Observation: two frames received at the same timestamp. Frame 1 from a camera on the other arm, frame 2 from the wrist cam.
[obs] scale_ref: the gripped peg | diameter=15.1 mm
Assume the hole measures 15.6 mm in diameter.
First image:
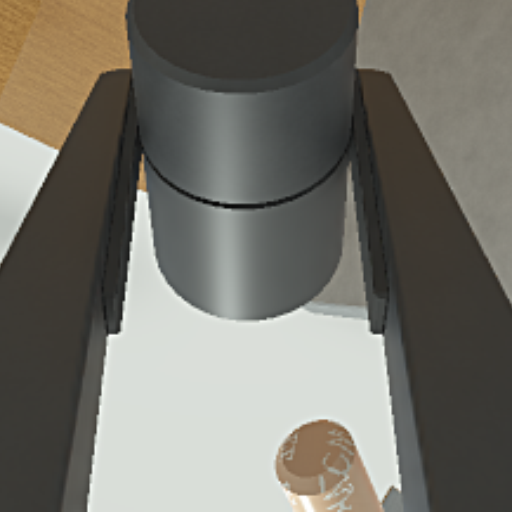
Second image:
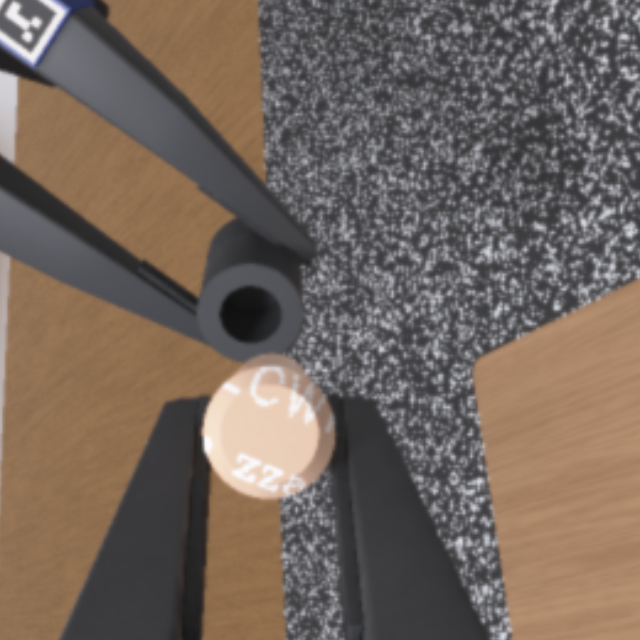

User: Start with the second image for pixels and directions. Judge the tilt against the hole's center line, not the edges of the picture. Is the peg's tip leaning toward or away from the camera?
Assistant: It's leaning away from the camera.
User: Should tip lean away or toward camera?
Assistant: toward
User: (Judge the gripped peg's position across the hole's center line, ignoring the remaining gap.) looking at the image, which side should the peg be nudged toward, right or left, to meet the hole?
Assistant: left
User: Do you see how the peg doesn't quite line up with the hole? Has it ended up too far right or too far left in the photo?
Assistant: It's ended up too far right.
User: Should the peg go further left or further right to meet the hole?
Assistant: left
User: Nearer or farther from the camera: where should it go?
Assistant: farther
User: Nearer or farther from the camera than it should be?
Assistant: nearer
